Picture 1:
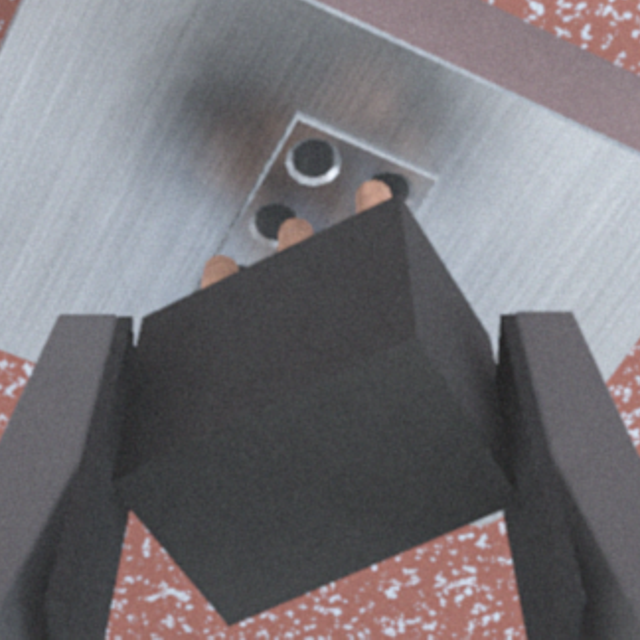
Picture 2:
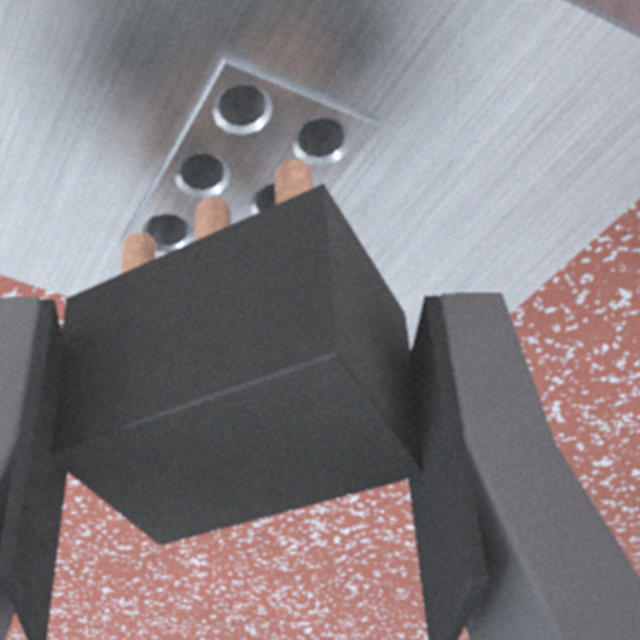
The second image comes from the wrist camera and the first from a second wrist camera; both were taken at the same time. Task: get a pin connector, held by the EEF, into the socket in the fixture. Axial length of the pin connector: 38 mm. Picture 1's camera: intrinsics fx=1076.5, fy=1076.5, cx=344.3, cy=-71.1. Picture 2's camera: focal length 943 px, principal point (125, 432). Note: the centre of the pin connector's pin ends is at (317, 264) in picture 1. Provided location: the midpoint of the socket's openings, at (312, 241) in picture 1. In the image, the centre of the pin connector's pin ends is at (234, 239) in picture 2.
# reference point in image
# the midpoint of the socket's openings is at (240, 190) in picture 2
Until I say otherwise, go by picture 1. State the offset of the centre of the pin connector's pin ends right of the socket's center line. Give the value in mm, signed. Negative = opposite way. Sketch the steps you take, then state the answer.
Leading end at (317, 264), socket at (312, 241)
Gap along the axis ≈ 8.0 mm
Pushed straight in, it lands at (317, 229)
Its miss has a component of 5.0 px right
Scale that way ≈ 6.85 px/mm
Offset = 5.0 / 6.85 = 0.7 mm
So: 0.7

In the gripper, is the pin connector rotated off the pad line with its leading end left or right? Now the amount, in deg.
0°

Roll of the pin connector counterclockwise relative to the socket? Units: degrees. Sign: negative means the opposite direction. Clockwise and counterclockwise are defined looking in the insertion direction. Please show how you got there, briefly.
Across its leading end, its midline runs from (233, 304) to (404, 223)
Matched to the socket, that would run from (274, 335) to (363, 189)
So it's rolled about 33° clockwise
So: -33

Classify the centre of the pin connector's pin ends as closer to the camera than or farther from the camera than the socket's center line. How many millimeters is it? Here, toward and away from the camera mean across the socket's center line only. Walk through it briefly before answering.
Picture 1: leading end at (317, 264), socket at (312, 241)
Picture 2: leading end at (234, 239), socket at (240, 190)
Let g be the gap along the axis, d the offset away from picture 1's camera, and s the offset to the right in picture 1
s ≈ 0.7 mm
In picture 1 it looks 3.1 mm out along the axis: 0.59 g + 0.81 d = 3.1
In picture 2 it looks 6.7 mm out along the axis: 0.64 g - 0.77 d - 0.01 s = 6.7
Solving: g = 8.0 mm, d = -2.0 mm
So: Closer, 2.0 mm

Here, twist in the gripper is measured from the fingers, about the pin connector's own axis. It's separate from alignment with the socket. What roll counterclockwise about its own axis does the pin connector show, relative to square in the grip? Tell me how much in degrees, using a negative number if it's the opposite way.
30
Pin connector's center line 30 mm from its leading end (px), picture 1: (317, 433)
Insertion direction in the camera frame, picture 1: [-0.02, -0.34, 0.94]
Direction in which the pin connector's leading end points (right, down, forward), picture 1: [-0.02, -0.34, 0.94]
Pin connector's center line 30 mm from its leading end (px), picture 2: (234, 411)
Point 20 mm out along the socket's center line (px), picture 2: (240, 291)
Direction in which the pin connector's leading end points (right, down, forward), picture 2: [0.07, -0.81, 0.58]
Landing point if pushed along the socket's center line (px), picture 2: (234, 201)

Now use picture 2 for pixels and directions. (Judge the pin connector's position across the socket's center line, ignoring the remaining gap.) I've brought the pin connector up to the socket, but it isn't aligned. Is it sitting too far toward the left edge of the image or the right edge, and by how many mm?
The left edge, 0.8 mm

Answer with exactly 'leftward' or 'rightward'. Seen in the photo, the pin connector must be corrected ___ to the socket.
rightward
